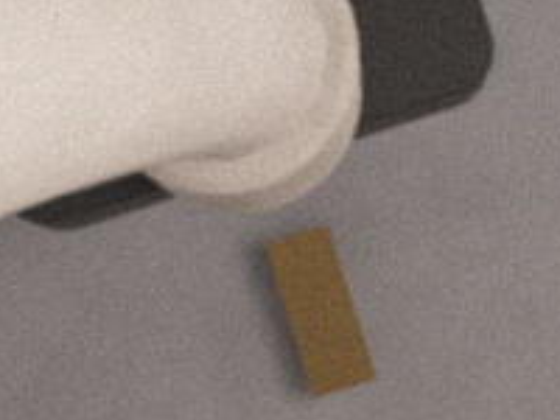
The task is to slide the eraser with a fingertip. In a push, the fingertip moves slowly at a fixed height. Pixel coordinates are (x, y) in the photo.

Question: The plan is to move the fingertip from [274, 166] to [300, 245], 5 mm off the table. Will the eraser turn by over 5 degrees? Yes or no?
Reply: No
